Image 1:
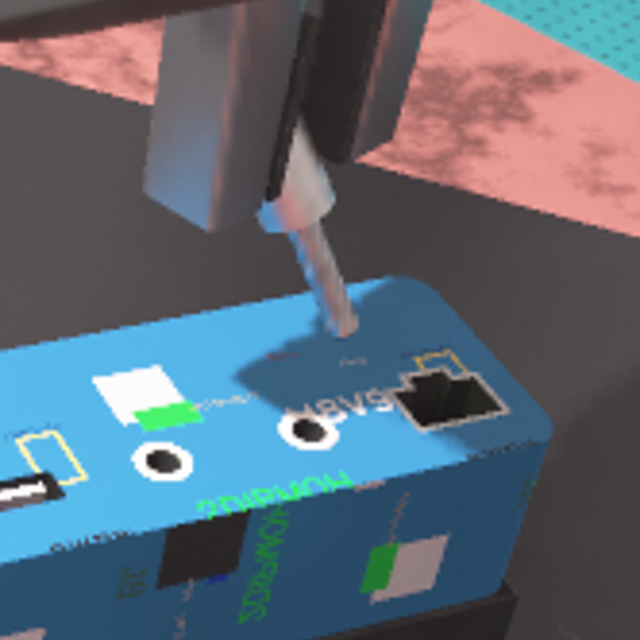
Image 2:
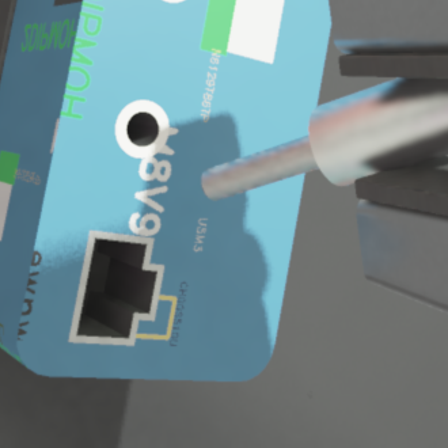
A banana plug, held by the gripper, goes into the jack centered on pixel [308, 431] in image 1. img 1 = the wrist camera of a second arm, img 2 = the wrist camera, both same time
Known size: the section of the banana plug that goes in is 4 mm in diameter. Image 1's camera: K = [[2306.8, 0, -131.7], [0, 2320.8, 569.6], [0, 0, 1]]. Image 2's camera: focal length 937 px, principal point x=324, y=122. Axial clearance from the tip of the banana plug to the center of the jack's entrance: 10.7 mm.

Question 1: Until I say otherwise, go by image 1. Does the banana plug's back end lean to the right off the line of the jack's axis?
No

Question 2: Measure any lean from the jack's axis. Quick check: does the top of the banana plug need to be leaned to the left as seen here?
No.

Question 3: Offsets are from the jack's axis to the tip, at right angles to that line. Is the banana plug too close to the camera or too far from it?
Too far

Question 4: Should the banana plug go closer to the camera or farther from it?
Closer
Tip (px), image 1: x=345, y=332
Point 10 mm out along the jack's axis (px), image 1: x=323, y=368
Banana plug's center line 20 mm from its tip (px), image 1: x=291, y=197
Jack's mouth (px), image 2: x=142, y=129
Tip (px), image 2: x=208, y=186
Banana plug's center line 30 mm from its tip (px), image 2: x=427, y=114
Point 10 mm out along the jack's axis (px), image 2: x=178, y=133
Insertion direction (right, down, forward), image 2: [-0.59, -0.04, 0.81]
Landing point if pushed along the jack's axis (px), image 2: x=168, y=178
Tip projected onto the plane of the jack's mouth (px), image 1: x=328, y=399
